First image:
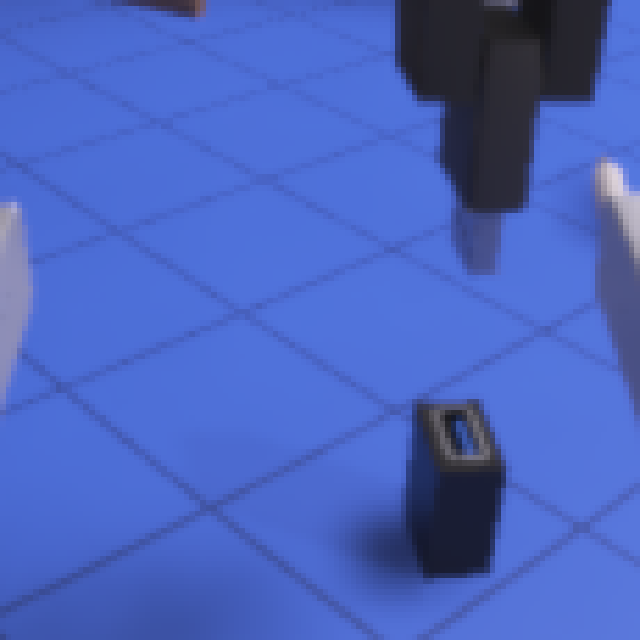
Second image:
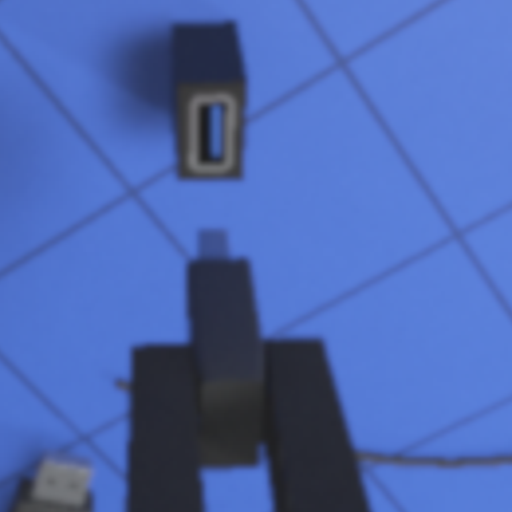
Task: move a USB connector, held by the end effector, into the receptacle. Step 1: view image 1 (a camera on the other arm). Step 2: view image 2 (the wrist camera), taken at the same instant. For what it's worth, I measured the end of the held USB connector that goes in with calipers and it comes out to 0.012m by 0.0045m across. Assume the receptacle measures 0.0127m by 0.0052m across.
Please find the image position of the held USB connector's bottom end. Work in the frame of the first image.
[472, 257]
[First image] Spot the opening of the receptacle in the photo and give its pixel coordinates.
[459, 433]
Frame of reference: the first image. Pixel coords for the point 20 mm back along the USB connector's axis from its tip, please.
[485, 137]
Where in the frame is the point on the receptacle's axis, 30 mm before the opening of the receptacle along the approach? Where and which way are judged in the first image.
[479, 277]
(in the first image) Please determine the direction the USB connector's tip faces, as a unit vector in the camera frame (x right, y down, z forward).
[-0.05, 0.89, 0.44]
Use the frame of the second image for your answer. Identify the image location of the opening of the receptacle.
[211, 134]
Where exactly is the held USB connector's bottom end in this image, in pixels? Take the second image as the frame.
[212, 260]
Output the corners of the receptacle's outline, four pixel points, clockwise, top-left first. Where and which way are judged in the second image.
[197, 101], [227, 100], [225, 165], [196, 166]
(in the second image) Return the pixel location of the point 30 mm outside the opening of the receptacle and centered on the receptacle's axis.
[224, 231]
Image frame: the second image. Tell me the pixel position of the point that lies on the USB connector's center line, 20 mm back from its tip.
[221, 341]
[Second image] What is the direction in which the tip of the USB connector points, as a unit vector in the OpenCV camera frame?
[-0.01, -0.63, 0.77]
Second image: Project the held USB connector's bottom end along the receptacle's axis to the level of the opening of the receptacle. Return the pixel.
[198, 144]
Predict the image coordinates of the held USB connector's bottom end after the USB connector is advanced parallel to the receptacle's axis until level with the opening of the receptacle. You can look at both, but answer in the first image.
[449, 441]
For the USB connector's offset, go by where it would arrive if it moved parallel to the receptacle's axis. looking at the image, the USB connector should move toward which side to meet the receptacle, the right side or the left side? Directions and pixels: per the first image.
the right side
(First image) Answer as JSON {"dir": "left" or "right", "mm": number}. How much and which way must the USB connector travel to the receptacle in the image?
{"dir": "right", "mm": 1.5}
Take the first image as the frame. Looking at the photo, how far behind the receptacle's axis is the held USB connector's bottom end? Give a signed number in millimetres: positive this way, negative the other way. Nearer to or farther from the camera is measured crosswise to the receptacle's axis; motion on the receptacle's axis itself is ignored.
-2.6
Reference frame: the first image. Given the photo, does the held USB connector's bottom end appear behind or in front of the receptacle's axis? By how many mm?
2.6 mm in front
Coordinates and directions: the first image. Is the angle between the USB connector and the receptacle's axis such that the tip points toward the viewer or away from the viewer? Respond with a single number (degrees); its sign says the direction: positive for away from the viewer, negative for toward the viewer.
0
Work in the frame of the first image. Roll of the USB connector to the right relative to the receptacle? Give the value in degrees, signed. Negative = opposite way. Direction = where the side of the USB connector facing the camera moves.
2
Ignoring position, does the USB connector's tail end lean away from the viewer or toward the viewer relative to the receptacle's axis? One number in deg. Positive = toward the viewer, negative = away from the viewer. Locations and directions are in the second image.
0
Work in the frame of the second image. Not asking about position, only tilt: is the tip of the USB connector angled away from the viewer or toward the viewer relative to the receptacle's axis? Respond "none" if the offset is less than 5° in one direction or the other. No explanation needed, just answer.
none
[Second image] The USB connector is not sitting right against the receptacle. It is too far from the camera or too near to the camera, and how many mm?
Too far from the camera, by 1.7 mm.
